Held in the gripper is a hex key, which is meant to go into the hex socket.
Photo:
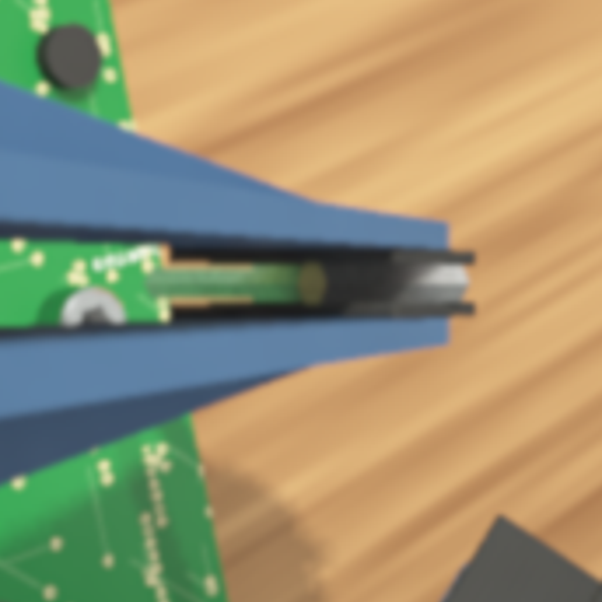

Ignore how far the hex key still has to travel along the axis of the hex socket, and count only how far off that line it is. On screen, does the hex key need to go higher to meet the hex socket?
No
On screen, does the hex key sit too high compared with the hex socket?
Yes
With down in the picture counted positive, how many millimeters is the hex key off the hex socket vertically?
-4.2 mm
